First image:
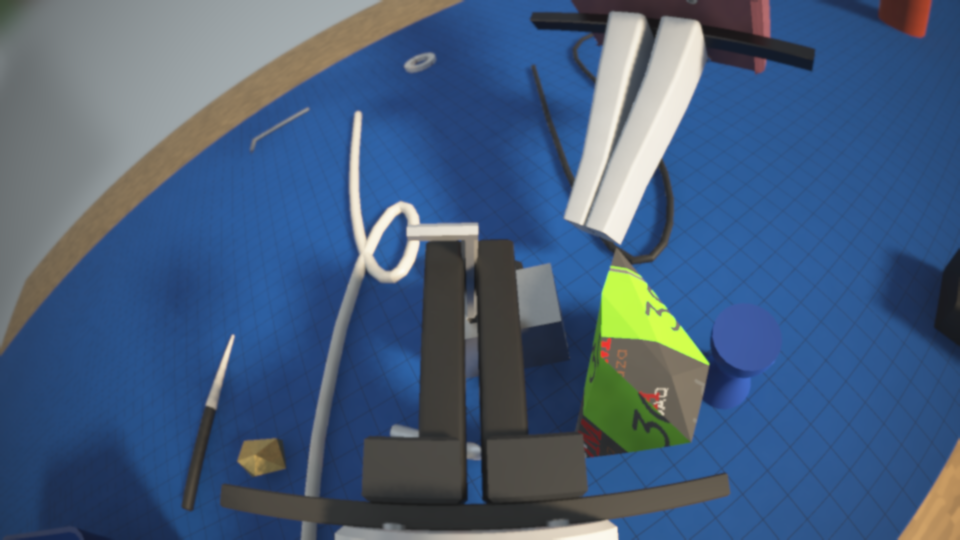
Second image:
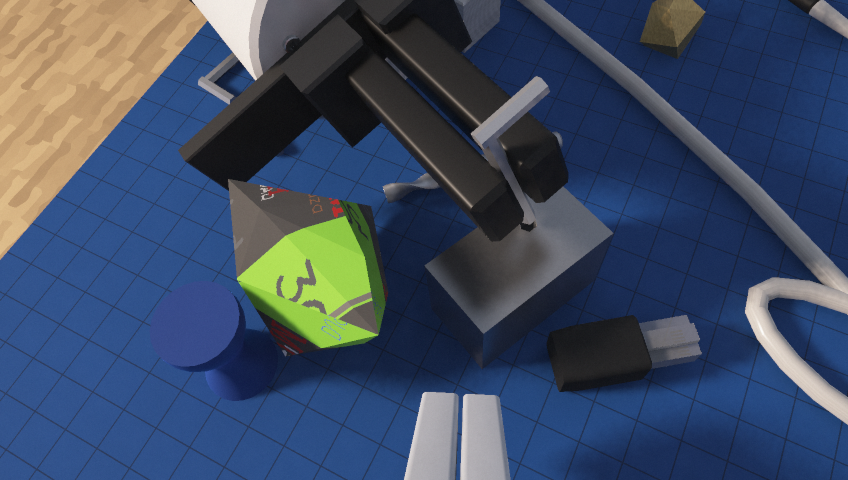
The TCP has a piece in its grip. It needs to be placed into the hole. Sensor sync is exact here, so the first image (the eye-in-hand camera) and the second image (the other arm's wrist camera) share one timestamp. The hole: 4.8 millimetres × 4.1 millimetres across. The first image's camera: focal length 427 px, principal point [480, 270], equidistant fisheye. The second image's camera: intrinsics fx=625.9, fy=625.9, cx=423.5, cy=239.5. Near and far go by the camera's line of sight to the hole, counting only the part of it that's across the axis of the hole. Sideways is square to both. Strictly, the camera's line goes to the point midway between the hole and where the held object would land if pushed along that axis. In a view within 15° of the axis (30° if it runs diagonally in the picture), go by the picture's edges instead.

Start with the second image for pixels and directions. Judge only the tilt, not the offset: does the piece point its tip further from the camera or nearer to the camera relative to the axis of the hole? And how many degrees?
9 degrees further
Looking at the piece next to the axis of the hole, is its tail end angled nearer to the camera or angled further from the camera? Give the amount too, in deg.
9 degrees nearer
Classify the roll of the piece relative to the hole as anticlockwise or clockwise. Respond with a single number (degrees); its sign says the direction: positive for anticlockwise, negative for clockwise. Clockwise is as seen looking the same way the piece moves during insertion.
-2
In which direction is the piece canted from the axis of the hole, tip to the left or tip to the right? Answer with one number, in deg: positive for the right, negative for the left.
15
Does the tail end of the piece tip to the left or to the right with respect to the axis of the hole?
left
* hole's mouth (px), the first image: [473, 317]
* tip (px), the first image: [470, 313]
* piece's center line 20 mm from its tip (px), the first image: [470, 282]
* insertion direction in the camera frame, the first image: [0.27, 0.59, 0.76]
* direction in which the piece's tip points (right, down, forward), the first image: [-0.01, 0.55, 0.84]
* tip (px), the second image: [528, 217]
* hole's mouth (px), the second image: [527, 223]
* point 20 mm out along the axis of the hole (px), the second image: [534, 183]
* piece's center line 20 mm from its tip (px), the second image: [512, 185]
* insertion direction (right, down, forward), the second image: [0.07, 0.47, 0.88]
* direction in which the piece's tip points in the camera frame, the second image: [0.35, 0.35, 0.87]
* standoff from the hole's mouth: 3.1 mm
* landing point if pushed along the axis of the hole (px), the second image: [527, 223]
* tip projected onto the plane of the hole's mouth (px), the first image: [473, 317]
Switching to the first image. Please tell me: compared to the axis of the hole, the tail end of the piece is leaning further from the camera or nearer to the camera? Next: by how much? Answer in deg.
11 degrees nearer
